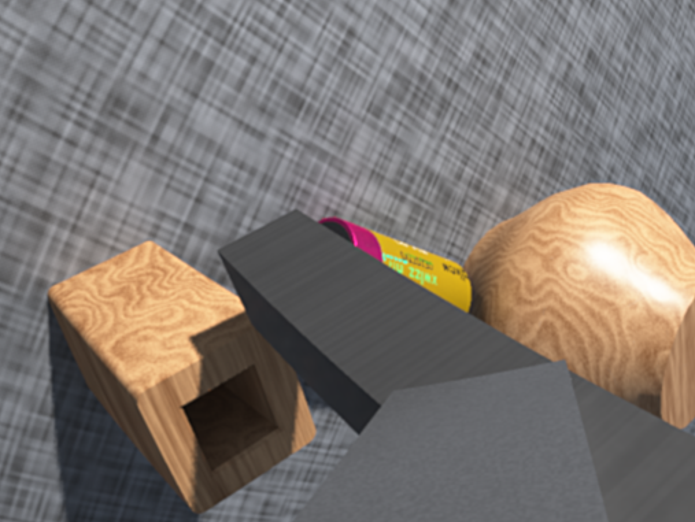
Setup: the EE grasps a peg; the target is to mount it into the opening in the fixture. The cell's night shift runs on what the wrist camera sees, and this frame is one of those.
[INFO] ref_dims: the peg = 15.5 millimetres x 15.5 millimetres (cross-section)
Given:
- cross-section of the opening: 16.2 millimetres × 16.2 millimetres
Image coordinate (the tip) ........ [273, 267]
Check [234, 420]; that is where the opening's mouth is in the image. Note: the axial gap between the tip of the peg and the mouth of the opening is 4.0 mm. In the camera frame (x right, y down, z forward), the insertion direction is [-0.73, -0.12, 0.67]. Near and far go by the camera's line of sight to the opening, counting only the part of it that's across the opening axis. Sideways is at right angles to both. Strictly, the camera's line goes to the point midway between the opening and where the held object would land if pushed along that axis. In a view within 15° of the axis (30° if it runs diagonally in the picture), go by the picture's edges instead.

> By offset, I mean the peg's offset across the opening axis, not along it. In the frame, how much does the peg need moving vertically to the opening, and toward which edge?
26.9 mm, toward the bottom edge
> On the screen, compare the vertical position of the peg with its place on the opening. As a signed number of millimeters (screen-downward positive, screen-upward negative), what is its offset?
-26.9 mm
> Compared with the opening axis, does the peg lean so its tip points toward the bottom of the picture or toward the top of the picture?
up
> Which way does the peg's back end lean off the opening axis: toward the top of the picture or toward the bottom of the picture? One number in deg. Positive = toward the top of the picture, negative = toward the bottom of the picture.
-8
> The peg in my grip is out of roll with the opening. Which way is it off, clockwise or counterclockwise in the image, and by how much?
Counterclockwise, by 6°.
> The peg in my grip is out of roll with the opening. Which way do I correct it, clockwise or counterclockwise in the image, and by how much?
Clockwise, by 6°.
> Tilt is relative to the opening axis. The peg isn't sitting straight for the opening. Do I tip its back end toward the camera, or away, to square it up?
Away
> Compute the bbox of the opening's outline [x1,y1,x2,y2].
[183, 365, 280, 472]
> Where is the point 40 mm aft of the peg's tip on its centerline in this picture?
[395, 367]
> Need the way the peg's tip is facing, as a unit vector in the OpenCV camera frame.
[-0.60, -0.15, 0.79]
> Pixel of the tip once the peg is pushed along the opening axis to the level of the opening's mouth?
[261, 261]
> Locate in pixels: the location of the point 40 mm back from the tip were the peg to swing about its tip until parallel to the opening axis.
[438, 346]
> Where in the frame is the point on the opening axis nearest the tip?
[245, 429]
